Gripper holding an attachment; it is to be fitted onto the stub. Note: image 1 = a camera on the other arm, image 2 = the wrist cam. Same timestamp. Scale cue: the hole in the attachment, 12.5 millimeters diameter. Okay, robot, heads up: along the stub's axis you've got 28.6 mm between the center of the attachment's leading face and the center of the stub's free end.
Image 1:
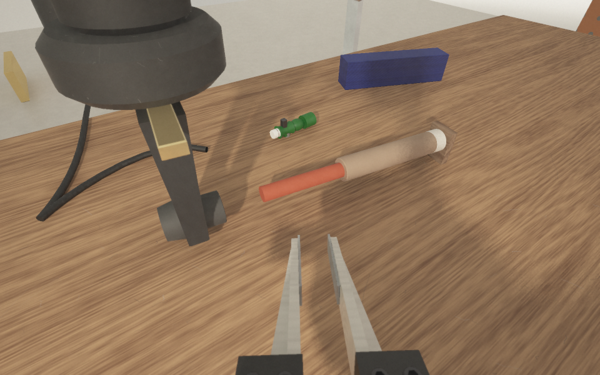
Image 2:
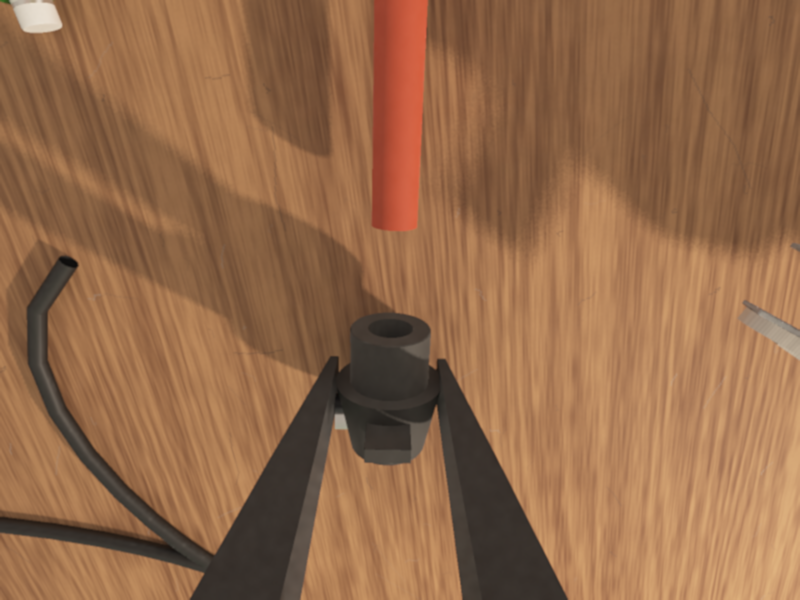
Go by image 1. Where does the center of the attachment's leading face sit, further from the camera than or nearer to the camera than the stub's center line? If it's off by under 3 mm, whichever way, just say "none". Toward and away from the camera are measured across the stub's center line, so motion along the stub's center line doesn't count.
none

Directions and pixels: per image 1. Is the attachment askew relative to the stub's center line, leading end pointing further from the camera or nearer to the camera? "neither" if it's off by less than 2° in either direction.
neither
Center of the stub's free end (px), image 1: (261, 194)
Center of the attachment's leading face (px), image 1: (221, 206)
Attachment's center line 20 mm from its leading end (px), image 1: (191, 215)
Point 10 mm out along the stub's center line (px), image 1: (248, 198)
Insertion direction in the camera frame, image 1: [0.90, -0.28, 0.34]
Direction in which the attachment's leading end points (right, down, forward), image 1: [0.90, -0.28, 0.34]
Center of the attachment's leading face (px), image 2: (390, 328)
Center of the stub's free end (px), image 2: (394, 225)
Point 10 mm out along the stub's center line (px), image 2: (393, 263)
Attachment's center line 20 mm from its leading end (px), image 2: (389, 390)
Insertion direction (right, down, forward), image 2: [0.03, -0.93, -0.37]
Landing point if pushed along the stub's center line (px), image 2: (393, 226)
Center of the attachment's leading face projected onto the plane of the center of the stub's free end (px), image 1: (261, 193)
